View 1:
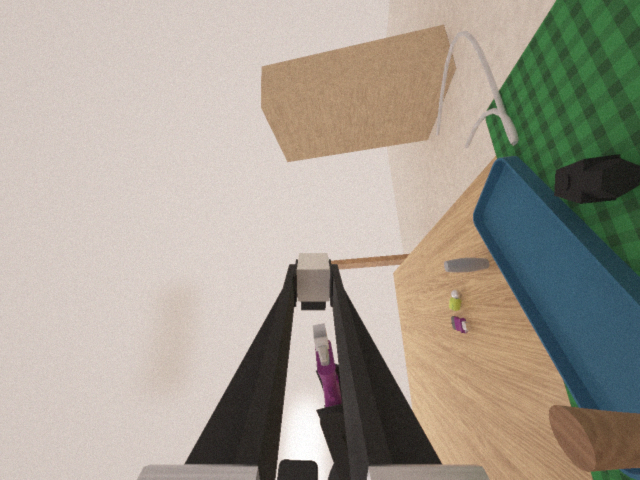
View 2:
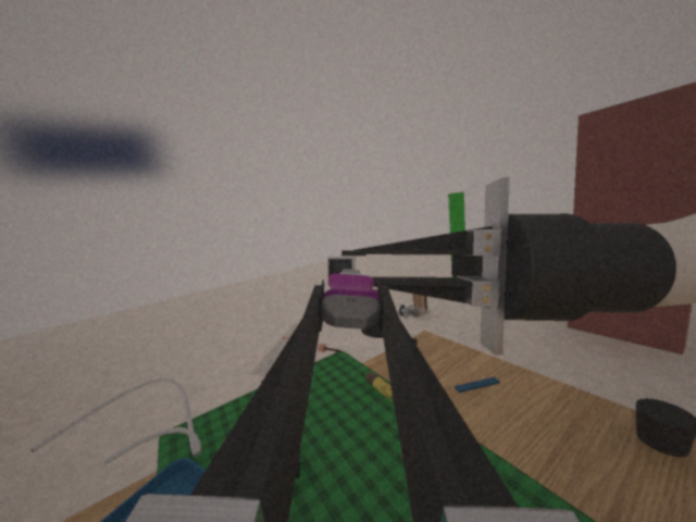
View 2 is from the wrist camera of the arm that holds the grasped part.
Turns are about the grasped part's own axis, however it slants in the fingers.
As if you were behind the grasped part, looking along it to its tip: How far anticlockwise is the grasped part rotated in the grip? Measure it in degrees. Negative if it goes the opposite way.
-3.5

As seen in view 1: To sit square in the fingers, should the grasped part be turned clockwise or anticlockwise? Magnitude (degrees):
Clockwise, 3.5°
